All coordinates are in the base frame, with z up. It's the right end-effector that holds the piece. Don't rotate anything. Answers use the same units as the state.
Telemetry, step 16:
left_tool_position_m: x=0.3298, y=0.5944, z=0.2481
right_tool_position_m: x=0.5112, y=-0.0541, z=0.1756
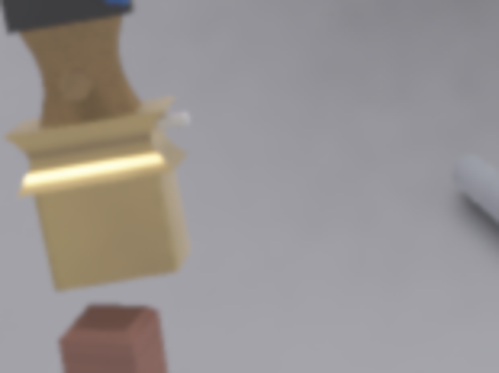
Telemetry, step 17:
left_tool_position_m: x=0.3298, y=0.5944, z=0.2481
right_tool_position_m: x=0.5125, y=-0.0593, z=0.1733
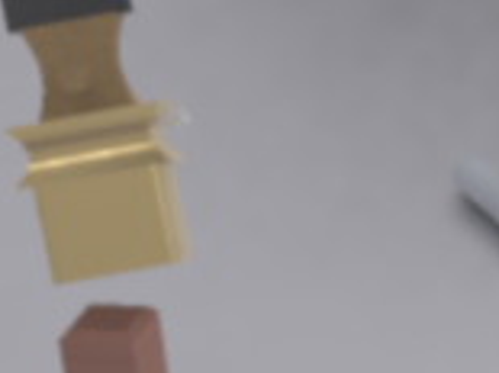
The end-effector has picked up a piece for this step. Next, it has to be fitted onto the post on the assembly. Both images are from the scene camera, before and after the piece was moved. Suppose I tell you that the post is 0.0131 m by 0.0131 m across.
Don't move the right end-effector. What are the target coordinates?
x=0.5125, y=-0.0593, z=0.1733
